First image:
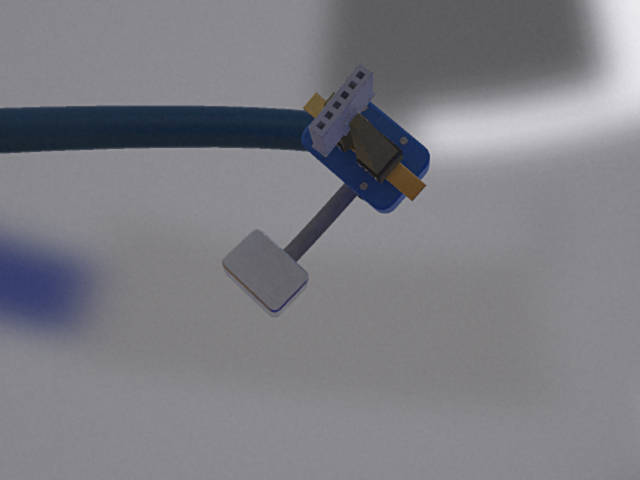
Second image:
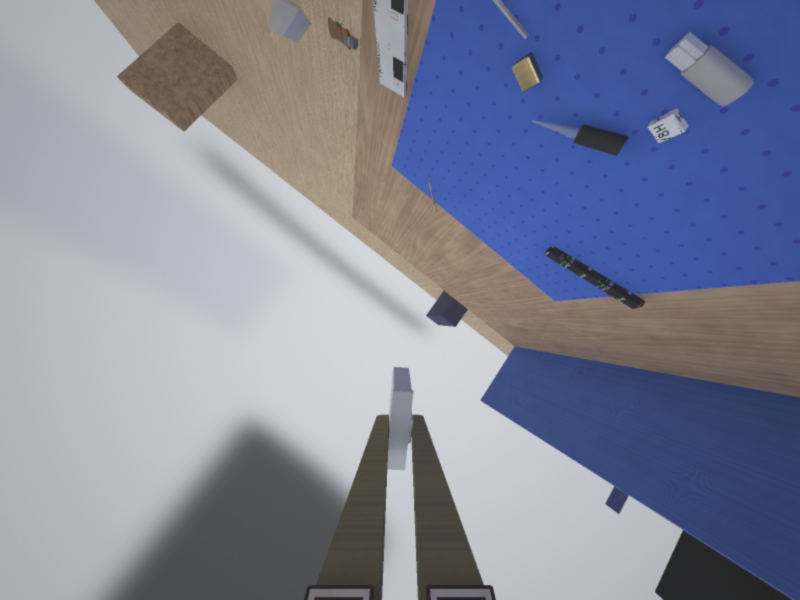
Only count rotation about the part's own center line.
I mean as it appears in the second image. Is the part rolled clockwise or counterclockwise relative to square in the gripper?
clockwise
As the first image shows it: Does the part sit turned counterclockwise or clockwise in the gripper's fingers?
counterclockwise
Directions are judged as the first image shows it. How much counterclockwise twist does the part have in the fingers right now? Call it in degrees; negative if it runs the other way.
5
